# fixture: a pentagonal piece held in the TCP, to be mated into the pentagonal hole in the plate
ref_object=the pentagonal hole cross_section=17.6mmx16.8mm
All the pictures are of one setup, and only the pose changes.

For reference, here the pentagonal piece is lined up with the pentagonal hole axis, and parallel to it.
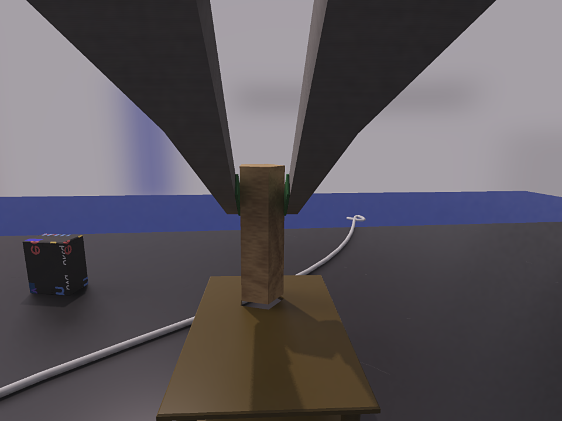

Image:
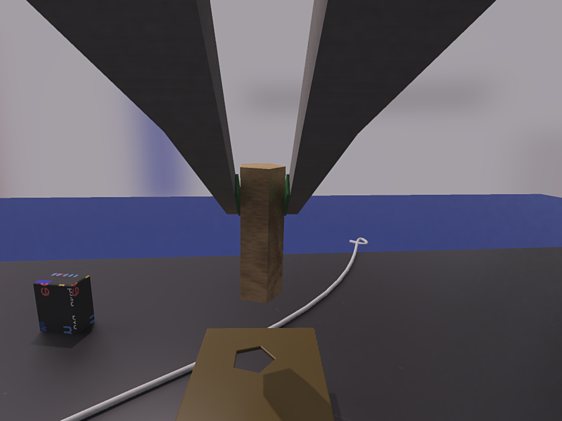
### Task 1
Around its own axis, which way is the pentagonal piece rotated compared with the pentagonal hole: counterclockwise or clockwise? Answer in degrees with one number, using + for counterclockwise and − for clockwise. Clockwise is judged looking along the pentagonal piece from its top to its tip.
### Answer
+1.7
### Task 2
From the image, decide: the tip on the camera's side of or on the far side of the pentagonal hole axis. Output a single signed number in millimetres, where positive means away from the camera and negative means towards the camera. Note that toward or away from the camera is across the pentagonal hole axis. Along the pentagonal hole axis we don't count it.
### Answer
+1
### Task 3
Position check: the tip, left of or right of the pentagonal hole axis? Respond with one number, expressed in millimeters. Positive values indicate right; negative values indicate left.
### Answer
+3
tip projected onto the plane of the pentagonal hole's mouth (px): (259, 357)
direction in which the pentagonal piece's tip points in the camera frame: [-0.03, 0.97, 0.25]

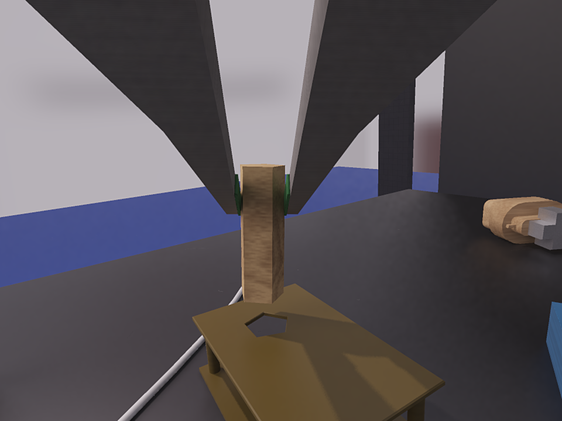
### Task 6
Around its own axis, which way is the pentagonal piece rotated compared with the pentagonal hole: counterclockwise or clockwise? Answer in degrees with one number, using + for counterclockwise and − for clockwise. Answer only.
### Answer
-19.4
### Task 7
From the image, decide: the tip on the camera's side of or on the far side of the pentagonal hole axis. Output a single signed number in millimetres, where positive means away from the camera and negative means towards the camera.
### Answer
+3
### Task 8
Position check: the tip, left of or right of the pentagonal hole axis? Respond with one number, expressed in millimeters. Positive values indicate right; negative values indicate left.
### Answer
-2
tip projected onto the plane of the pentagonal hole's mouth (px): (263, 320)
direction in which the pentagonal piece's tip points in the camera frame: [-0.01, 0.98, 0.20]
